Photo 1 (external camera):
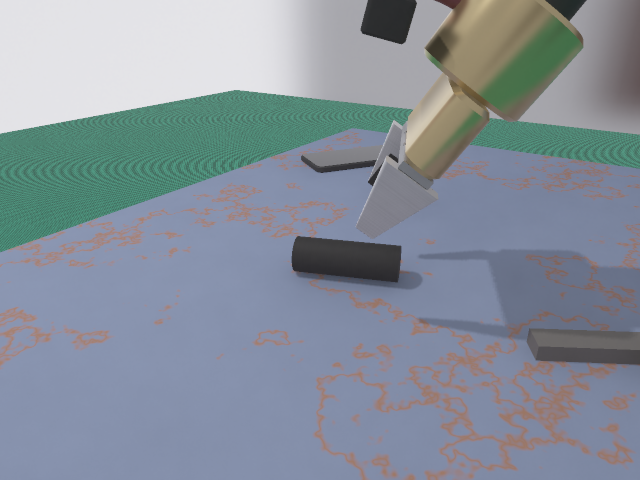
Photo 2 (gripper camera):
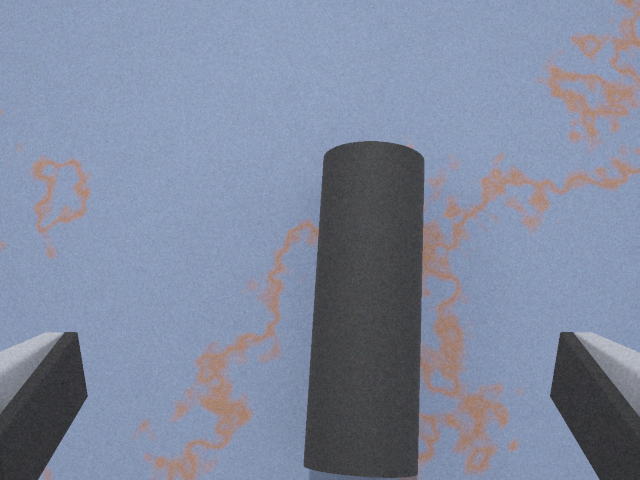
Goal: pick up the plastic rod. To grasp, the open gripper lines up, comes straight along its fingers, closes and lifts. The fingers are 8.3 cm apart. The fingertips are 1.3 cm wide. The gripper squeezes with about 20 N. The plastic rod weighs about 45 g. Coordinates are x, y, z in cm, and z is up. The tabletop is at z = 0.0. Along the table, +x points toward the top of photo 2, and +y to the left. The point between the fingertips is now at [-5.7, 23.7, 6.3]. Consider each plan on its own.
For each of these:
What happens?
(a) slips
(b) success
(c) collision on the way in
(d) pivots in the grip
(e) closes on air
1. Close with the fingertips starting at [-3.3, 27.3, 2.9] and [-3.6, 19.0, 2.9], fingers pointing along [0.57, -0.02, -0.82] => a
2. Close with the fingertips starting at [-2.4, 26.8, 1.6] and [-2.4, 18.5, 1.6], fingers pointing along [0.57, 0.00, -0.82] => b
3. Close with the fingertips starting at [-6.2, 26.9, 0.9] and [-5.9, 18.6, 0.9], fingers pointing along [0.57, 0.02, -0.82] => b
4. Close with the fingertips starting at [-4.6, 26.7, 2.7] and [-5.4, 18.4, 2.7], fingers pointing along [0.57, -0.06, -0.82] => a
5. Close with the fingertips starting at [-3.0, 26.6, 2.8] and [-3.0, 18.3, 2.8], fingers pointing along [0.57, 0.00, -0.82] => a
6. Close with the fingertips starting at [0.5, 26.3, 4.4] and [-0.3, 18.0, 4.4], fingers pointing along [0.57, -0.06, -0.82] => e
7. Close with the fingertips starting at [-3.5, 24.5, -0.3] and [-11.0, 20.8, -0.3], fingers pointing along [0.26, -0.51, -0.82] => c
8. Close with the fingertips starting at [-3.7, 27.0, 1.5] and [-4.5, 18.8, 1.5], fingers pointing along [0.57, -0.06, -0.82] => b
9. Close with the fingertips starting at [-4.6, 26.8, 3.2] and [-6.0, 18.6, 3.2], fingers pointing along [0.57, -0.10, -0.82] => e
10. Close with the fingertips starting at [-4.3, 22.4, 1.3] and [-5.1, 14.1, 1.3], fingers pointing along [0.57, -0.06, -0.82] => c
